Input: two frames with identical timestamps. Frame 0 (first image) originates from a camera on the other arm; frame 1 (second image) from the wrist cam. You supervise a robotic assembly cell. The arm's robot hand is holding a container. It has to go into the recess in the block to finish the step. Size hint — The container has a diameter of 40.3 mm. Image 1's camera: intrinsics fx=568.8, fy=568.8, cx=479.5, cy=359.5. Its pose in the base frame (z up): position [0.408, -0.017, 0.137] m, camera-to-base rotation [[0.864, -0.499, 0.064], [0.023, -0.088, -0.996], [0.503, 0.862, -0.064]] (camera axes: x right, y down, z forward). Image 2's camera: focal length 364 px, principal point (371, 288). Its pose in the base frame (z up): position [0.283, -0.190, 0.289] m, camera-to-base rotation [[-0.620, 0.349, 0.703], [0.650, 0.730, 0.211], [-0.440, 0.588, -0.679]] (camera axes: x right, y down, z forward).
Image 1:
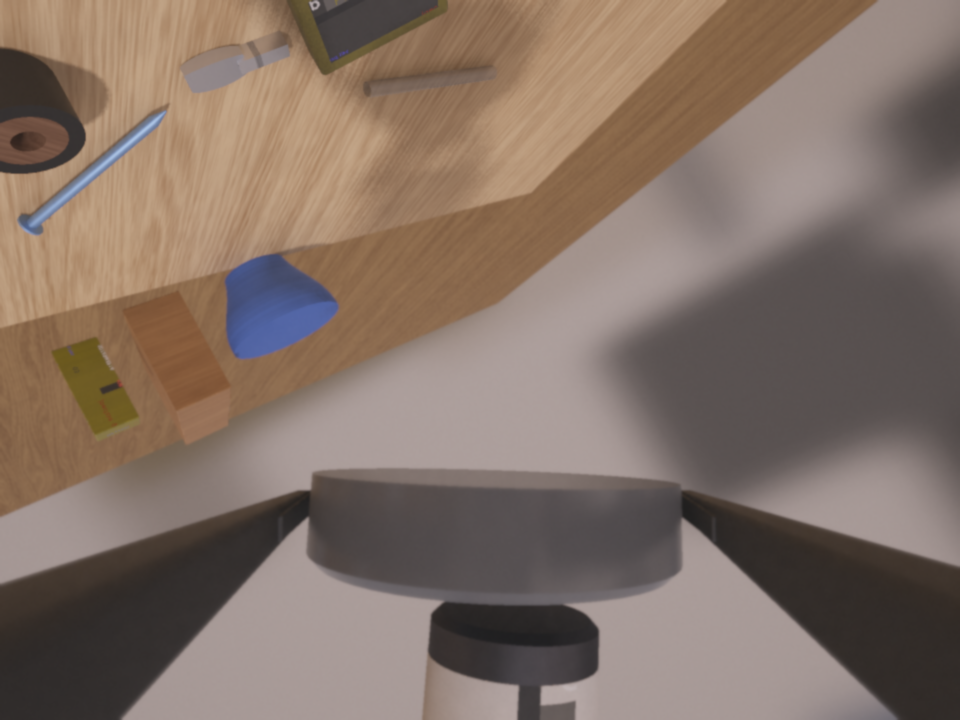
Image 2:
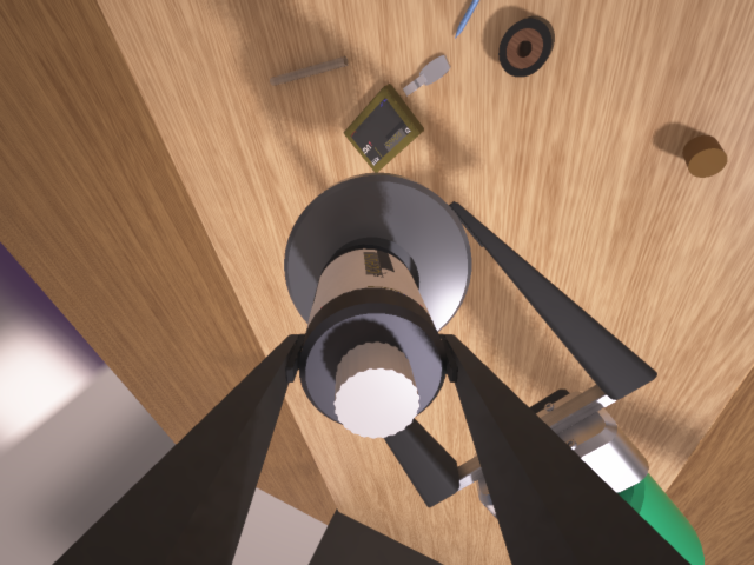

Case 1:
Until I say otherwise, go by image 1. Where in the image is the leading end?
(514, 611)
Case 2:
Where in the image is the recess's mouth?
(515, 560)
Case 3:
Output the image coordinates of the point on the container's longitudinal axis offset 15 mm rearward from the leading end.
(510, 679)
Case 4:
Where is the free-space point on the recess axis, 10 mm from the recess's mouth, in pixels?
(514, 605)
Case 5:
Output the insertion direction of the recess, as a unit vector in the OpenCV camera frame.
[0.03, -0.99, 0.16]
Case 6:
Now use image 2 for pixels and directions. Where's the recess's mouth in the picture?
(371, 284)
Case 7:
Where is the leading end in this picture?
(365, 289)
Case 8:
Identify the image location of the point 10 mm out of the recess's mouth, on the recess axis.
(371, 292)
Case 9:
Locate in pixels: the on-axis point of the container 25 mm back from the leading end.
(367, 314)
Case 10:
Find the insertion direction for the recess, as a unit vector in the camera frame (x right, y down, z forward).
[0.00, -0.36, 0.93]
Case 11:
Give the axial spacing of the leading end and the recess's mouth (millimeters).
12.4
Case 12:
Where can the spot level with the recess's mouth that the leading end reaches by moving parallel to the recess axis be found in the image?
(365, 279)
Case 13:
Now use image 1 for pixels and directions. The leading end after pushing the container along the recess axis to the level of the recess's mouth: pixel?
(515, 558)
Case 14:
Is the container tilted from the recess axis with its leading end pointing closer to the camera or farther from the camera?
farther
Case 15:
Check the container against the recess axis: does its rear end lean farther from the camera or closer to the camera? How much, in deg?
2° closer
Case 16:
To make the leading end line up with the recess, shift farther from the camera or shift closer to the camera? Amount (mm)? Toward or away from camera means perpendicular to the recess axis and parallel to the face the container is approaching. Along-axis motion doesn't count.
3.6 mm closer
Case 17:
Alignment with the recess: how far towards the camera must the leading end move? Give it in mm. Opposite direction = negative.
3.6
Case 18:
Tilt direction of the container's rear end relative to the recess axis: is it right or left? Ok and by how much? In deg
2° left
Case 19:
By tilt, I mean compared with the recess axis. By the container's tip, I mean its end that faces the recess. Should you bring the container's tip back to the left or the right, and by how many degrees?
The left, 2°
